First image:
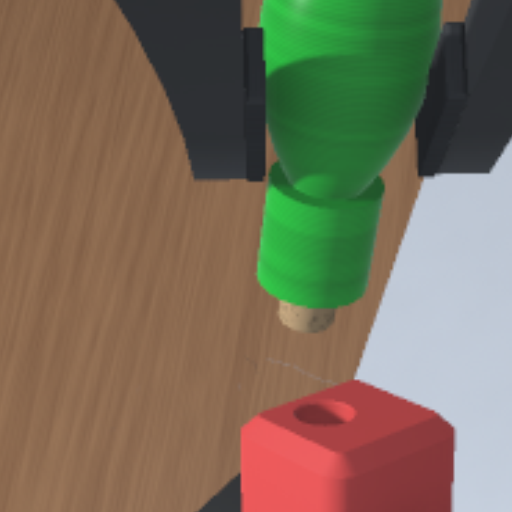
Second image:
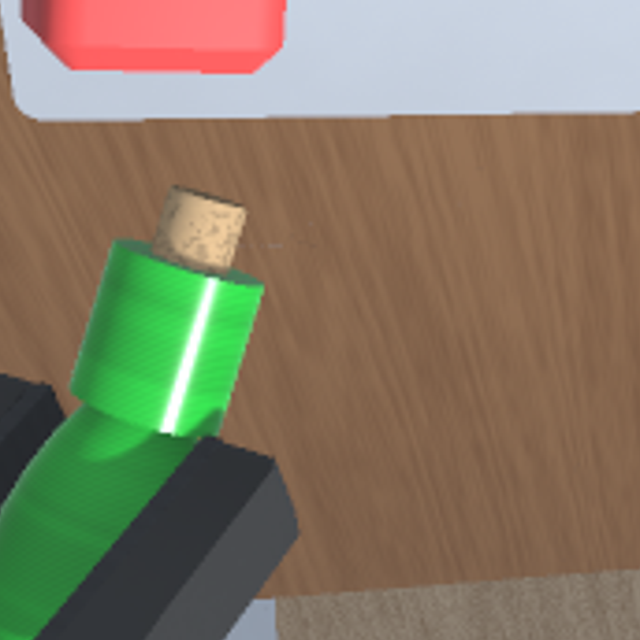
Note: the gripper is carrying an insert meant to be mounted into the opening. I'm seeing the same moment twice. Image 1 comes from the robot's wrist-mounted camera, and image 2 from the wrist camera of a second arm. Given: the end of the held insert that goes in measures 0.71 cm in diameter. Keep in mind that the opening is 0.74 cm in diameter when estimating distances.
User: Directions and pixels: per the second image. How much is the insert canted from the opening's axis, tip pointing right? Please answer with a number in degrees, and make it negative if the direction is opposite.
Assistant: +14
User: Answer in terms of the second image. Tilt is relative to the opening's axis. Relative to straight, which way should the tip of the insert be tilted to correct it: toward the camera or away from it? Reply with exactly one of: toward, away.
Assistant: toward
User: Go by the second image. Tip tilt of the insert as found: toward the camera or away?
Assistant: As found, the tip is tilted 7° away from the camera.
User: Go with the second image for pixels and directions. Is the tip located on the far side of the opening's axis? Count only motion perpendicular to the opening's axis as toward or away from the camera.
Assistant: yes
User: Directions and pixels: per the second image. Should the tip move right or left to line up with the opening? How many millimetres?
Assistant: left, 4 mm
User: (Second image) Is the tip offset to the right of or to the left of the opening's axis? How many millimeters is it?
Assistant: right, 4 mm
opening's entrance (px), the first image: [324, 412]
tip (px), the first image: [306, 317]
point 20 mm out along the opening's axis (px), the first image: [325, 264]
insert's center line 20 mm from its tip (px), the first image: [327, 178]
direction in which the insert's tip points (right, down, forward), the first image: [-0.10, 0.81, 0.58]
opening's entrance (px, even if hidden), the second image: [175, 61]
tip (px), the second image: [208, 196]
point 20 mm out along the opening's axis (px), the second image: [163, 286]
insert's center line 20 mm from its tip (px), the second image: [143, 412]
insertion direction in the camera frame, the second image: [0.04, -0.98, -0.18]
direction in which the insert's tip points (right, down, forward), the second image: [0.28, -0.96, -0.08]
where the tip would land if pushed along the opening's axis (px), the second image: [216, 62]
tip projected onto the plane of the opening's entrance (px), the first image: [306, 404]
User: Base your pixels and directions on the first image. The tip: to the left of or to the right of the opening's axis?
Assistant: left
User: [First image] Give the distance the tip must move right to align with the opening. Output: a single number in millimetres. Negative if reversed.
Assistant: +2
